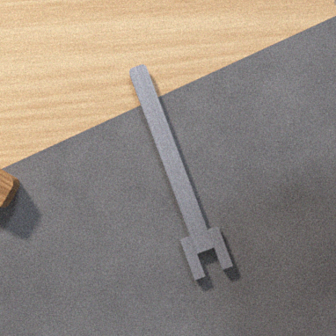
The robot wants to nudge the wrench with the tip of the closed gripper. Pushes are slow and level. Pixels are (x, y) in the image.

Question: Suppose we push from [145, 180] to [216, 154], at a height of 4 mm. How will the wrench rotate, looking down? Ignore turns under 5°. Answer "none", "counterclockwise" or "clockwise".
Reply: clockwise
